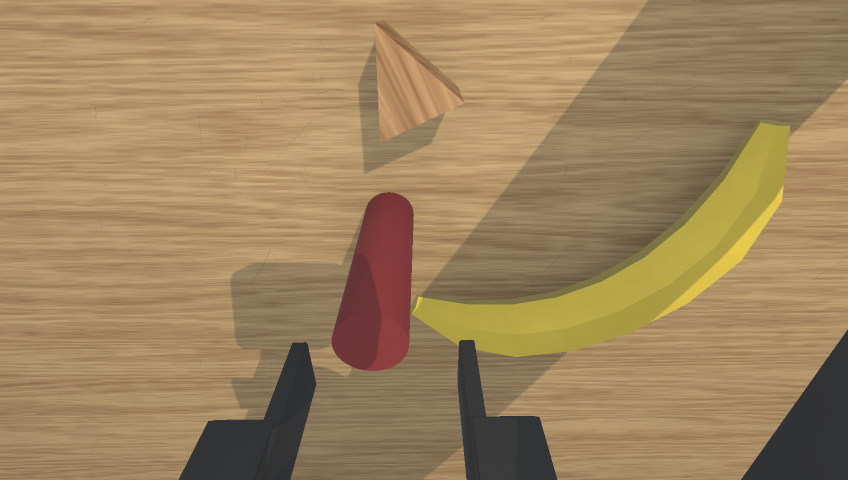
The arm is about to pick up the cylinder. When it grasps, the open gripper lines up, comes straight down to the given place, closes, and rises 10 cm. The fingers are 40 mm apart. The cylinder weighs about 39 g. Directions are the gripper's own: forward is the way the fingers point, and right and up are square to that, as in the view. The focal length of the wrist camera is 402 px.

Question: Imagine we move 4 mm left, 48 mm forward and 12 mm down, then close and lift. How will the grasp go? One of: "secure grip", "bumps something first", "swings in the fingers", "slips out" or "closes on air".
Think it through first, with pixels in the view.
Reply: Open fingertips: (336, 290) and (437, 289)
Their height above the table: 58 mm
Way in: clear.
The fingers overlap it by 33 mm from their tips.
Width at the pads: 24 mm
Once gripped, the pads press on it head-on.
Weight: about 39 g
Center of mass: (382, 264), 5 mm horizontally from the middle of where it's gripped
The pads can hold that.
Answer: secure grip
